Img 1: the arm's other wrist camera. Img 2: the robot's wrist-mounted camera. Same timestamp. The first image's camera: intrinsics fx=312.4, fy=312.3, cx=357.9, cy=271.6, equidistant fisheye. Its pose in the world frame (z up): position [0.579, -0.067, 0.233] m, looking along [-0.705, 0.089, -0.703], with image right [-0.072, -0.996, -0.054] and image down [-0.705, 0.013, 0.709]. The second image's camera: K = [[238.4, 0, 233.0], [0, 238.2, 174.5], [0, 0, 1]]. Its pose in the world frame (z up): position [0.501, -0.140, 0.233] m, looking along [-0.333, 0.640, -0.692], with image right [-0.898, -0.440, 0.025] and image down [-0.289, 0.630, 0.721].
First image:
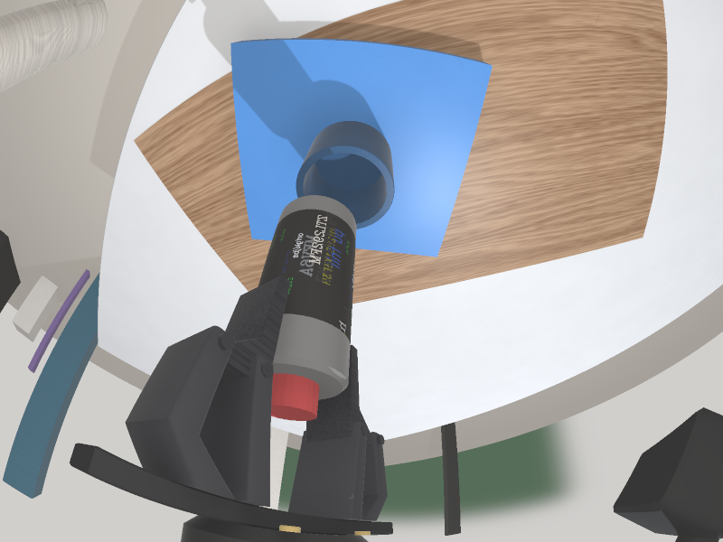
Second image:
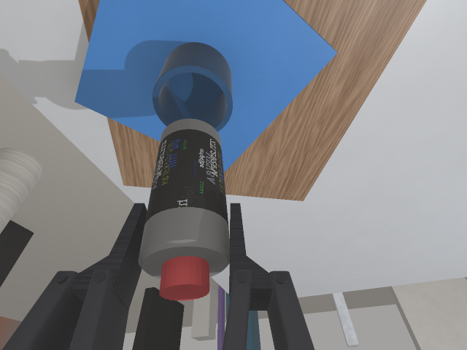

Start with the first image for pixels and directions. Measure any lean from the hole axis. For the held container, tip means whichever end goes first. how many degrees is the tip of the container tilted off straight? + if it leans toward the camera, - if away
+3°
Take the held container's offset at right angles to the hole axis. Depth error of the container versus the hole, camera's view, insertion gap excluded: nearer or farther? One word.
farther
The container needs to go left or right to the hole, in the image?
Right
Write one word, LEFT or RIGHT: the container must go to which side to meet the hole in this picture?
RIGHT
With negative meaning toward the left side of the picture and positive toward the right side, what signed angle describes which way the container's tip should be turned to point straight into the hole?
+2°
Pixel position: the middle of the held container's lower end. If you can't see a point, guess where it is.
(318, 224)
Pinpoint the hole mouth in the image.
(344, 191)
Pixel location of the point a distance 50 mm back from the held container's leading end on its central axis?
(305, 296)
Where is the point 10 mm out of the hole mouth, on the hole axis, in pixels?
(343, 199)
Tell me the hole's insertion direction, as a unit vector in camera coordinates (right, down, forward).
[0.05, -0.71, 0.70]
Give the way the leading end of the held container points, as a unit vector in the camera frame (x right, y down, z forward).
[0.03, -0.75, 0.66]
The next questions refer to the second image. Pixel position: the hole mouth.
(193, 106)
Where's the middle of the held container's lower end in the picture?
(191, 142)
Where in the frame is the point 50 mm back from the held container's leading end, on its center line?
(189, 195)
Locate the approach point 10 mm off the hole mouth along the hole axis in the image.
(192, 113)
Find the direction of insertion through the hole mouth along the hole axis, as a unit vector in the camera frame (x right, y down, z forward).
[-0.03, -0.72, 0.69]
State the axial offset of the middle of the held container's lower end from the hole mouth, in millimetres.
26.1 mm
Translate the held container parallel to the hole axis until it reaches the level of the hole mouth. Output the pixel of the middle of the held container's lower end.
(194, 122)
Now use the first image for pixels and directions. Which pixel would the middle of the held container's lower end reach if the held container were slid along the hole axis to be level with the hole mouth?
(324, 200)
